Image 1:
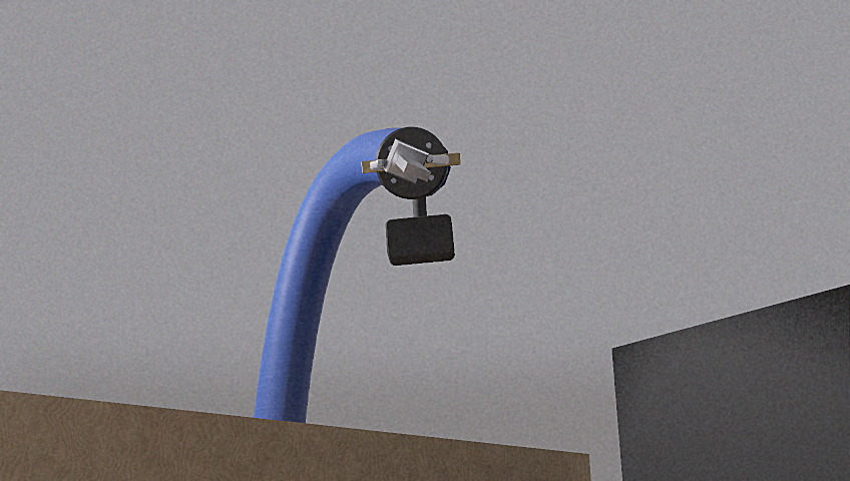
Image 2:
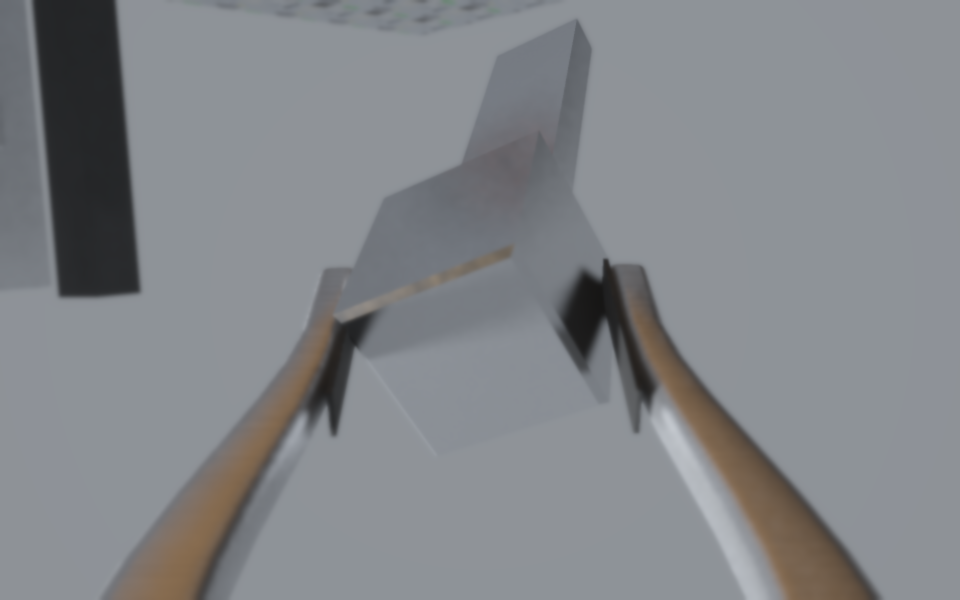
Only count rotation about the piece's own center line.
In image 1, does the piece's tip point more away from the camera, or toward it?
Toward
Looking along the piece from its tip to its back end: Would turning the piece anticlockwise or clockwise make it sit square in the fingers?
Anticlockwise
